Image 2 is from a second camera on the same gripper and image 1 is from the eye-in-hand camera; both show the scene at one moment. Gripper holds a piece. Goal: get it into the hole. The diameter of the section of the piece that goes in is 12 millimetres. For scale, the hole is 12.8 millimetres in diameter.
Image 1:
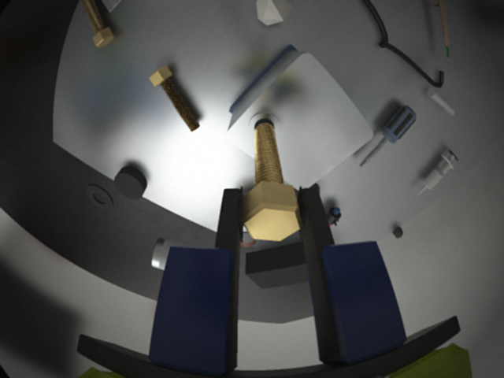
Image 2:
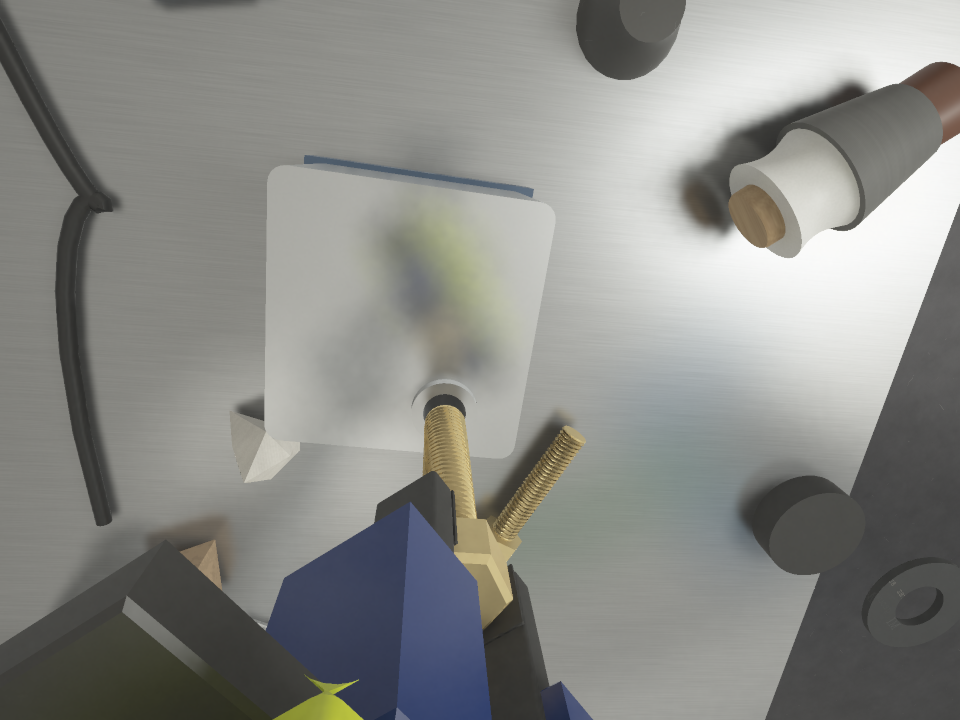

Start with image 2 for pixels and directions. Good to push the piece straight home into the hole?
Yes. It's lined up and straight, so slide it straight in.
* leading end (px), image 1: [264, 131]
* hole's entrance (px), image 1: [264, 127]
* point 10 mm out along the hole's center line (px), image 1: [264, 134]
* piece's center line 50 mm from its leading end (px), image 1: [269, 187]
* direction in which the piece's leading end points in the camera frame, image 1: [-0.02, -0.68, 0.74]
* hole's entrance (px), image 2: [444, 413]
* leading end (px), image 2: [444, 422]
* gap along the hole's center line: 6 mm
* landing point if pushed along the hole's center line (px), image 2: [444, 413]
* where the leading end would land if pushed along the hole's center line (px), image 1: [264, 127]
